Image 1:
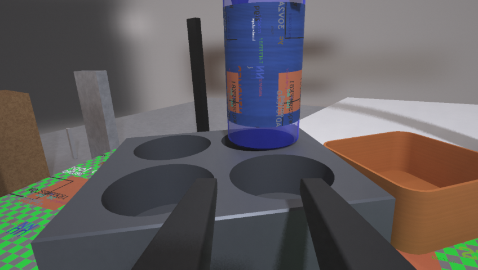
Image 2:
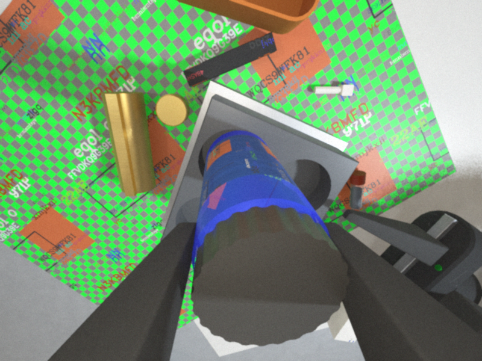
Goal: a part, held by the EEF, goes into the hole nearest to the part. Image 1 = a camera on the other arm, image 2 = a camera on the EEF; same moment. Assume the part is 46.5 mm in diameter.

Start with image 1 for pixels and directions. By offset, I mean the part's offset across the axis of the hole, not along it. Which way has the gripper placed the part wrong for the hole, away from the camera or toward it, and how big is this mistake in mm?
Toward the camera, 3 mm.
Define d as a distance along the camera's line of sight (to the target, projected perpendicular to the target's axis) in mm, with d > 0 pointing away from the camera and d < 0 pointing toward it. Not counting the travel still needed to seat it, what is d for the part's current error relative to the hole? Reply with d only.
-3
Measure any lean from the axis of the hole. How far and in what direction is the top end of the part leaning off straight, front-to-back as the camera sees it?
3° toward the camera
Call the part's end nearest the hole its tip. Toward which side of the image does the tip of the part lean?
Left
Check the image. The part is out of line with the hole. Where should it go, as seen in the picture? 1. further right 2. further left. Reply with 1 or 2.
2
